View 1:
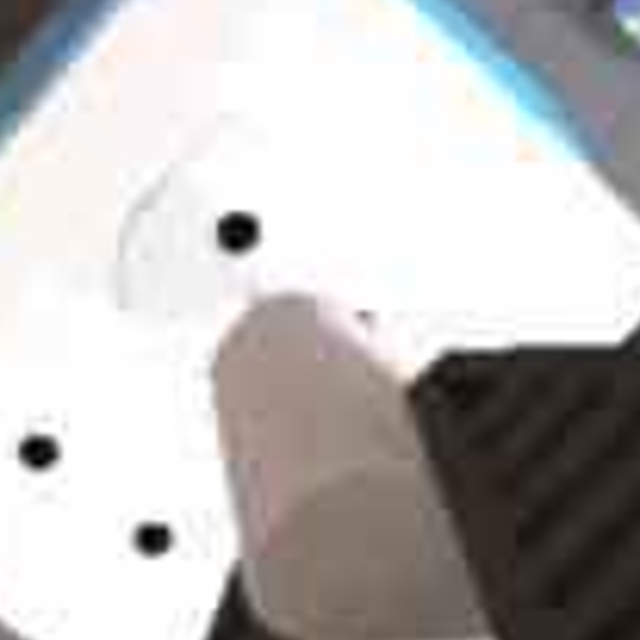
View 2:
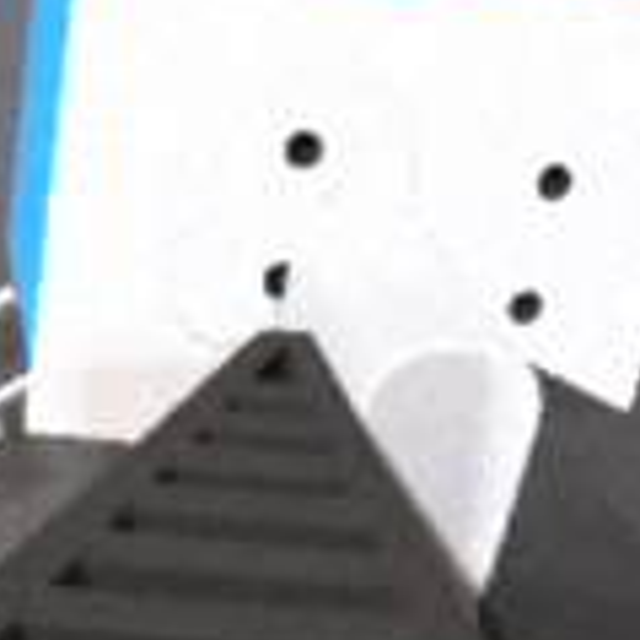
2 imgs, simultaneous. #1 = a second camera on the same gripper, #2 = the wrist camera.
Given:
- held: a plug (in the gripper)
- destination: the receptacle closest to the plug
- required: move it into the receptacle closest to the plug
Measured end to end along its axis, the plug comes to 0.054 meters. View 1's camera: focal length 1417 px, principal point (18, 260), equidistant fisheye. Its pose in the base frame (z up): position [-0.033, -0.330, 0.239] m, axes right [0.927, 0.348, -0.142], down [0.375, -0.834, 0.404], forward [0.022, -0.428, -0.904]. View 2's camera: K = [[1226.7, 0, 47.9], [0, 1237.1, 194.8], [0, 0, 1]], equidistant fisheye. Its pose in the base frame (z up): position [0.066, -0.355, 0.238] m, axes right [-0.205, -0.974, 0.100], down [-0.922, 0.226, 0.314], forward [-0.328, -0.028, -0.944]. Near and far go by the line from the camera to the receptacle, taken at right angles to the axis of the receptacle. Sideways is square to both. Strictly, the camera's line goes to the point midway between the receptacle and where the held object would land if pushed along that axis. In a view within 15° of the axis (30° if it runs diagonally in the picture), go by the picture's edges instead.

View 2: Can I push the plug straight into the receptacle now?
Yes. It's lined up and straight, so slide it straight in.
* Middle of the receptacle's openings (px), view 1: (297, 282)
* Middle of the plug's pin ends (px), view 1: (330, 353)
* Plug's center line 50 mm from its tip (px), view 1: (435, 605)
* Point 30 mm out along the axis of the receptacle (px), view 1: (338, 376)
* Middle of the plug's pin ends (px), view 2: (318, 279)
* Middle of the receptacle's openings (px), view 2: (292, 216)
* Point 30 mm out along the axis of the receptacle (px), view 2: (328, 300)
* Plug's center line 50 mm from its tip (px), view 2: (410, 501)
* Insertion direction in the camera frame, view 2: [0.05, -0.30, 0.95]
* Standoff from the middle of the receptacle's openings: 23.8 mm
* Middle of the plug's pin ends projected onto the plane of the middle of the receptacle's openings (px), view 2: (291, 216)
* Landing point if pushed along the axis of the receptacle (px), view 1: (299, 281)
